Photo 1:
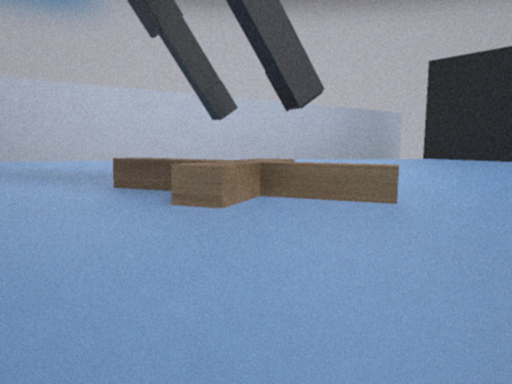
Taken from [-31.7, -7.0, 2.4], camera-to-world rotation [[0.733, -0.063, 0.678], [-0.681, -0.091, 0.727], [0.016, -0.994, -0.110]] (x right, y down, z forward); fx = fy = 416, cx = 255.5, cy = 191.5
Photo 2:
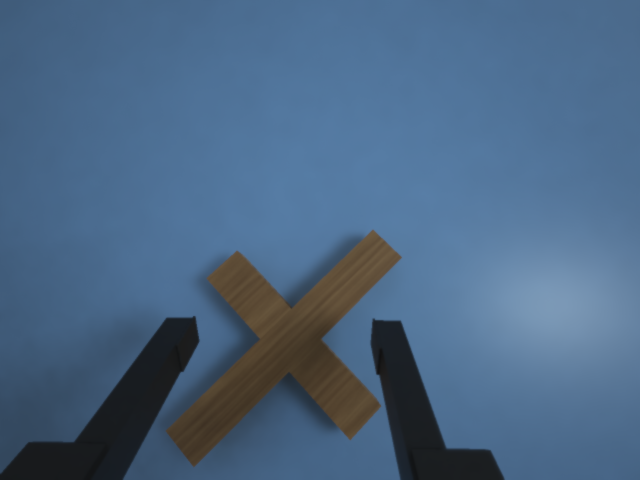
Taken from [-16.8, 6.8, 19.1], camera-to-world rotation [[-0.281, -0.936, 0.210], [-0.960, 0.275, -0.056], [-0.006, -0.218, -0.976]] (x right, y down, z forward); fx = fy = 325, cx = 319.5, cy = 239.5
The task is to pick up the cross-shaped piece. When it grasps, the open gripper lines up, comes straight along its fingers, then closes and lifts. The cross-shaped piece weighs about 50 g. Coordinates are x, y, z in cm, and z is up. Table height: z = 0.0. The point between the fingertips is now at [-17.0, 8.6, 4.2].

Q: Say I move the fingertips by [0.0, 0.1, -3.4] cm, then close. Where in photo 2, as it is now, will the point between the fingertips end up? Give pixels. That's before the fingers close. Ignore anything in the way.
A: [290, 327]

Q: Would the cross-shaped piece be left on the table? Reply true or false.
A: false
